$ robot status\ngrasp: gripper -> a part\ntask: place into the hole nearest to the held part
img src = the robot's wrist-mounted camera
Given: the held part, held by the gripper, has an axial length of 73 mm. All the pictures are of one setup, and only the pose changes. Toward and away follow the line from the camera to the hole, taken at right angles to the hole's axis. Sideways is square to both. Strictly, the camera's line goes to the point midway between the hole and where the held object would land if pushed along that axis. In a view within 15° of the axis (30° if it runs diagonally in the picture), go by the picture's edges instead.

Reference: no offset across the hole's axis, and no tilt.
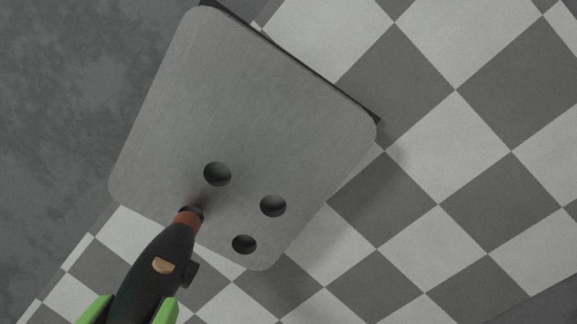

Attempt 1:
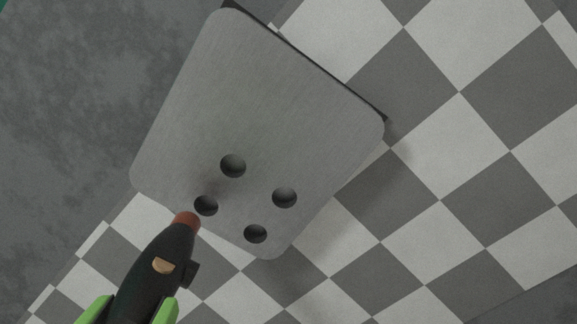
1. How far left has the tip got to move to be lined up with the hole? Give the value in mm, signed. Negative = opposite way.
-5.0
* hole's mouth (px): [206, 206]

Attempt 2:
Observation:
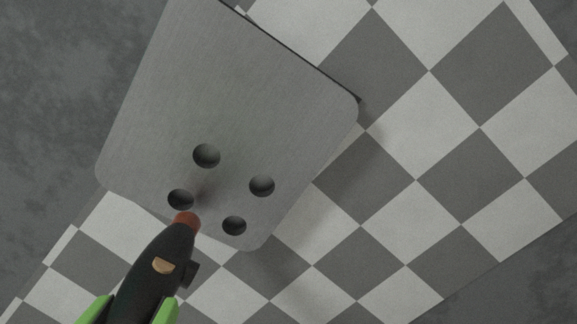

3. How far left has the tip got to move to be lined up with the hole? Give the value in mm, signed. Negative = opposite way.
+9.7
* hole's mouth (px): [180, 200]
